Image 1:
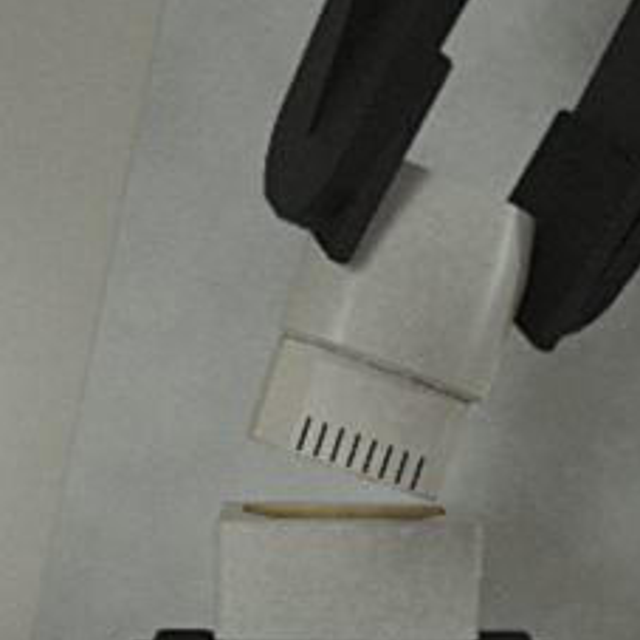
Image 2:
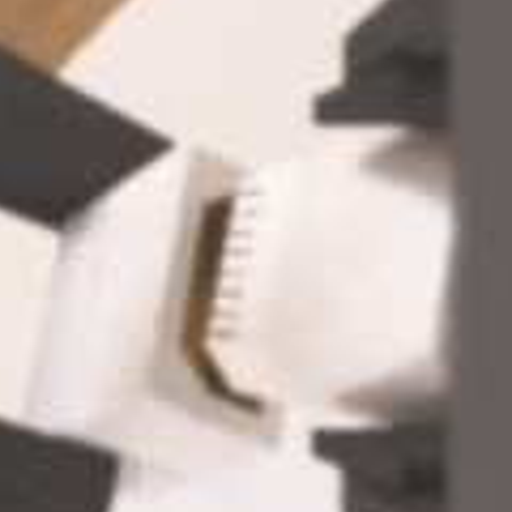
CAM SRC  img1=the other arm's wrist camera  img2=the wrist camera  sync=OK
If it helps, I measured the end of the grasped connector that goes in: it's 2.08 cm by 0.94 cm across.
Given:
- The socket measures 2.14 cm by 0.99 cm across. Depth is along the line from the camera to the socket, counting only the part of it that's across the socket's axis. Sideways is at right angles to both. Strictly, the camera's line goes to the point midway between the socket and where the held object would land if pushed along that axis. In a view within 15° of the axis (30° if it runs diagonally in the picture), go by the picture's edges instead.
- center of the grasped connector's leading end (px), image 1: (344, 470)
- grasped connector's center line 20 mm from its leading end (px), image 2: (415, 276)
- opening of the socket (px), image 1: (345, 511)
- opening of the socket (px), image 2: (234, 292)
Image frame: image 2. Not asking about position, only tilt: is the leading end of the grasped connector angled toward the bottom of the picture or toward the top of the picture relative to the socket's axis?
up
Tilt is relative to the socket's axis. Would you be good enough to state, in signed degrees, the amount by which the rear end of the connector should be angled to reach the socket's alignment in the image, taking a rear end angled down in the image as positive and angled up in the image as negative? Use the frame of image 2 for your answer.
-15.6°
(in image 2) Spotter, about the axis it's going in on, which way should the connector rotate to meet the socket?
Clockwise
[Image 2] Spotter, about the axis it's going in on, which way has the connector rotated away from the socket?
Counterclockwise
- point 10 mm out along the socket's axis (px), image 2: (304, 257)
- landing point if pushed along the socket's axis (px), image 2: (235, 291)
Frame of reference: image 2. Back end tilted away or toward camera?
toward
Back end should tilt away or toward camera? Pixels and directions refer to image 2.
away
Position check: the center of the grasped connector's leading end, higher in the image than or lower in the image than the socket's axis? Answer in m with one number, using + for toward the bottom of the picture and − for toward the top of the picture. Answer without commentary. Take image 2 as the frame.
-0.0001
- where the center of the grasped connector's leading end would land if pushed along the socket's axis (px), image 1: (343, 511)
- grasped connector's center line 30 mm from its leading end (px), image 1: (440, 192)
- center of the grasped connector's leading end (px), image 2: (264, 276)
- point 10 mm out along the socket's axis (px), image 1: (346, 415)
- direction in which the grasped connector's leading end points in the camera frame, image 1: [-0.33, 0.94, 0.09]
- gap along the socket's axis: 0.0043 m
